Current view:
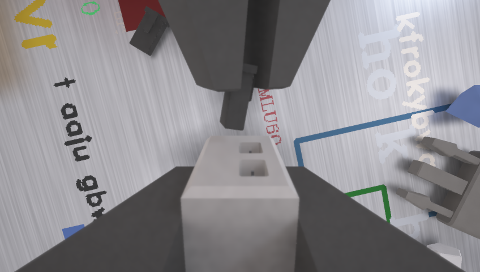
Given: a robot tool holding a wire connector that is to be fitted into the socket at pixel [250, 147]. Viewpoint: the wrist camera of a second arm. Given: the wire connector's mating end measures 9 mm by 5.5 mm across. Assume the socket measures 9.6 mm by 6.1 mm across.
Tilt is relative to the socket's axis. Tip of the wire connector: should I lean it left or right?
Right.
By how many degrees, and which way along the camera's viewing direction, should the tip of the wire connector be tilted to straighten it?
4° away from the camera
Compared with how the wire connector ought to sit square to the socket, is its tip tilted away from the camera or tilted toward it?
Toward it
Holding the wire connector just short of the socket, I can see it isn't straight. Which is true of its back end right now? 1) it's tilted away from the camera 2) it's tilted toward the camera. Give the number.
1
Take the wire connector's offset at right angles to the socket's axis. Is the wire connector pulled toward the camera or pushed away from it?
pushed
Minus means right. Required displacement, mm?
-5 mm
